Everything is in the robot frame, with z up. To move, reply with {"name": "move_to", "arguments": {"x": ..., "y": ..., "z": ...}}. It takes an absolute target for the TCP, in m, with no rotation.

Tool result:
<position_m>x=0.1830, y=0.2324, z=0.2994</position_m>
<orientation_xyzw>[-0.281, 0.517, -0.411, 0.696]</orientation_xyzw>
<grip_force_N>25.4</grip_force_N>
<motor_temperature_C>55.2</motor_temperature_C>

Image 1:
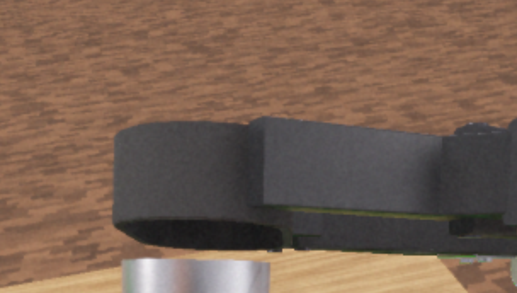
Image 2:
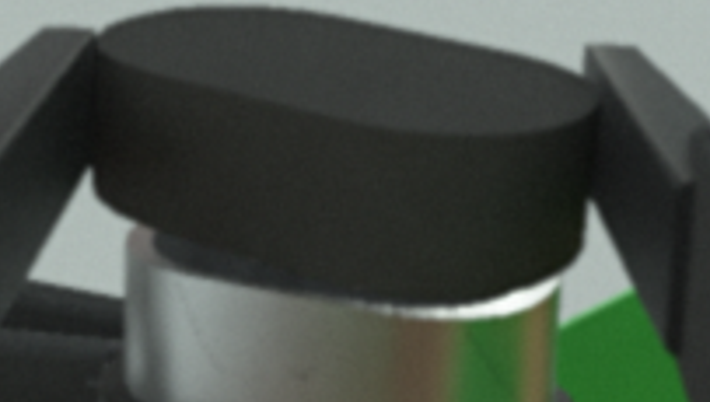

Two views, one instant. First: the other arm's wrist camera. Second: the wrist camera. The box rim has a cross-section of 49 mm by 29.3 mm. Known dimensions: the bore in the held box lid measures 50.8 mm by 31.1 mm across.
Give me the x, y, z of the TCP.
x=0.1830, y=0.2324, z=0.2994
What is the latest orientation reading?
[-0.281, 0.517, -0.411, 0.696]
